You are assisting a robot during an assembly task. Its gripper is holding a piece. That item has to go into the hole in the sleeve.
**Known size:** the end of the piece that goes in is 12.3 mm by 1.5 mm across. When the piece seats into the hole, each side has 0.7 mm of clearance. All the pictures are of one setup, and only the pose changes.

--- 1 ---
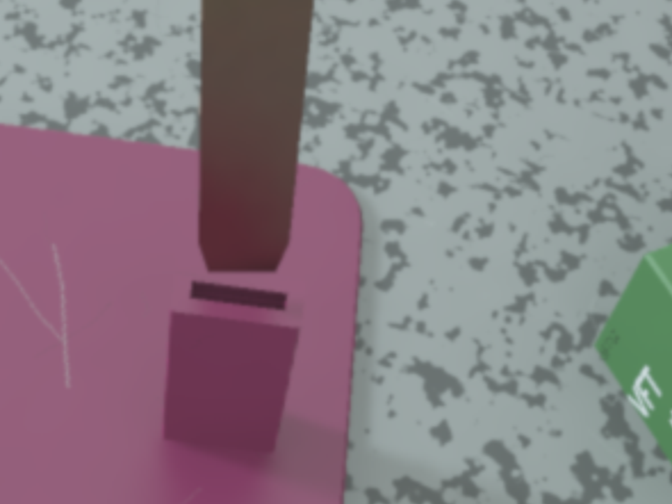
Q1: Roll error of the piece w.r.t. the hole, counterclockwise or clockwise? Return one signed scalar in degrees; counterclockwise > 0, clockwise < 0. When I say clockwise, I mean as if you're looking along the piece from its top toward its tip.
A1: 8
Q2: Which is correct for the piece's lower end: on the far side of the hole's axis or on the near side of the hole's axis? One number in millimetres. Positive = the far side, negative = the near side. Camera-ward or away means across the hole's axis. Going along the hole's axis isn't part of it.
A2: 2
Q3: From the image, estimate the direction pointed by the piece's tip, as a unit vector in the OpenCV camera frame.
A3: [-0.06, 0.62, 0.78]

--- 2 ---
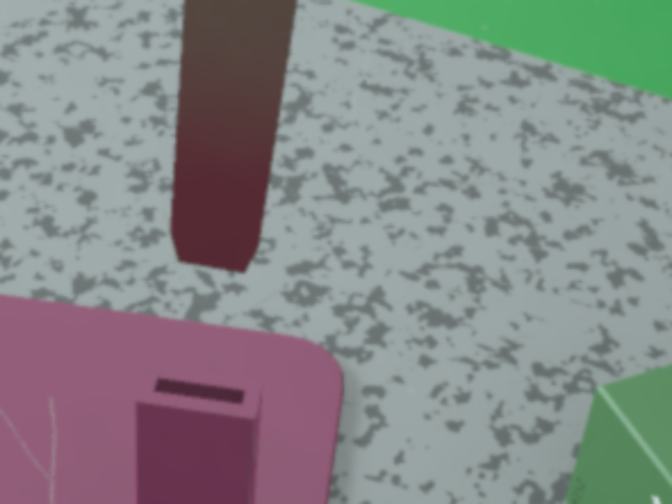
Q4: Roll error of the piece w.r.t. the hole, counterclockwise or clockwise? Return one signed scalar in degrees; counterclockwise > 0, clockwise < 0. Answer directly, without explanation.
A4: 1
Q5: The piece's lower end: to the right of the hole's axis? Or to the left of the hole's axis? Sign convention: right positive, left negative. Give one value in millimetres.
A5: 1
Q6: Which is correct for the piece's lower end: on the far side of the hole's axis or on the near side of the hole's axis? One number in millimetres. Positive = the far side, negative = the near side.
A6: -2
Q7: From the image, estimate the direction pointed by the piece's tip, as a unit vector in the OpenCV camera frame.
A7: [-0.10, 0.62, 0.78]

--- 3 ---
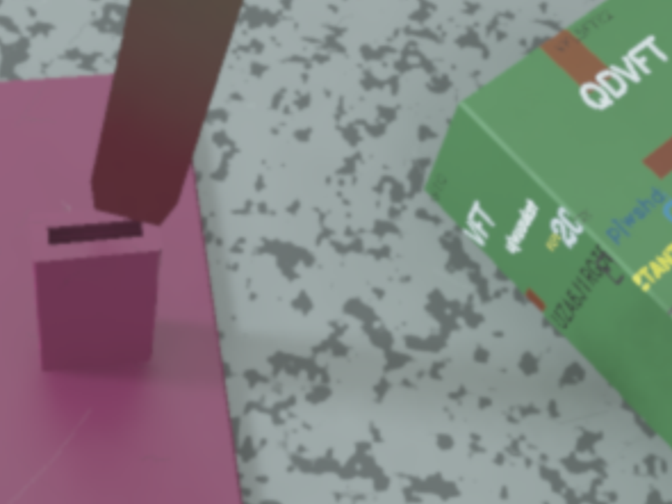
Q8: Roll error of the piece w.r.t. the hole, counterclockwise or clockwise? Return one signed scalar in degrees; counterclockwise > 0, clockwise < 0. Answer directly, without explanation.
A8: -19
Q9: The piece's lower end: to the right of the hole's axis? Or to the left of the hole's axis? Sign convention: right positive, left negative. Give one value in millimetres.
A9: 5
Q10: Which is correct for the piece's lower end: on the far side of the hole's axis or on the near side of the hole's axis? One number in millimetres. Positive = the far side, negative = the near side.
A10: -1
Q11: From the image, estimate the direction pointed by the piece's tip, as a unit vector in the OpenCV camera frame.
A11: [-0.22, 0.54, 0.81]

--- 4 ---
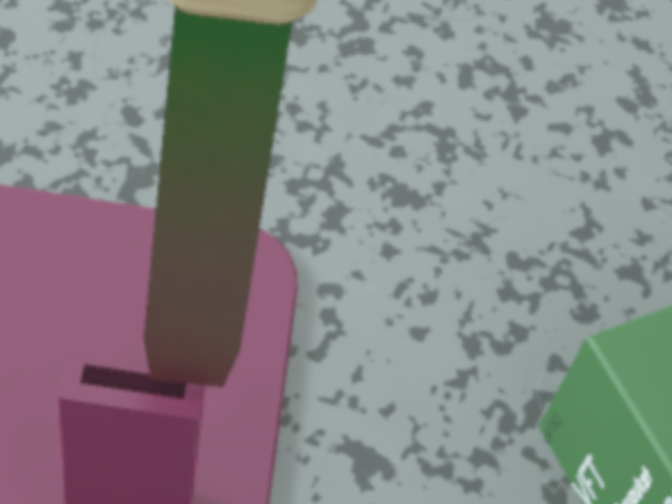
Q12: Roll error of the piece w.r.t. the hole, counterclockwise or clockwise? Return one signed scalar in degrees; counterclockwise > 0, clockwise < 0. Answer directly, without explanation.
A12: 3
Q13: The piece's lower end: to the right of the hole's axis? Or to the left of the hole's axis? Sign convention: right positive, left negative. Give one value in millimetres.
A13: 7
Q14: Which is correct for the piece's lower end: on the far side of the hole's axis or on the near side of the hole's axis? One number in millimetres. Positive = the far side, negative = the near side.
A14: 0
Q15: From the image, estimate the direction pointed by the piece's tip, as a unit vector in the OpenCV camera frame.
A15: [-0.13, 0.77, 0.63]

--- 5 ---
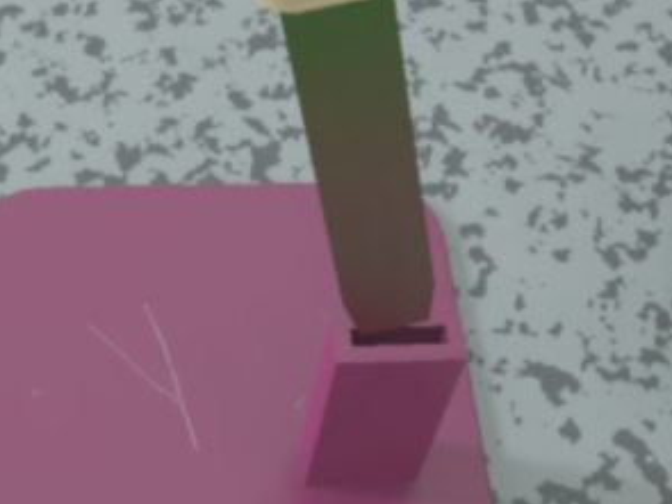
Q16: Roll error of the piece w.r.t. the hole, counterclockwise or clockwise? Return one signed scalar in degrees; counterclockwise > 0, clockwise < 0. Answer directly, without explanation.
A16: 3
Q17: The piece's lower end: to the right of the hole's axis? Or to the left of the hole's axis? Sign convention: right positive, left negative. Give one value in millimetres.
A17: -1
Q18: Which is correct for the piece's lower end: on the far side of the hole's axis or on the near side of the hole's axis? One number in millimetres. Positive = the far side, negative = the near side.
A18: -2
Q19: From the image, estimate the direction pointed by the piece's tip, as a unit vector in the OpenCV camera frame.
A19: [0.16, 0.70, 0.70]
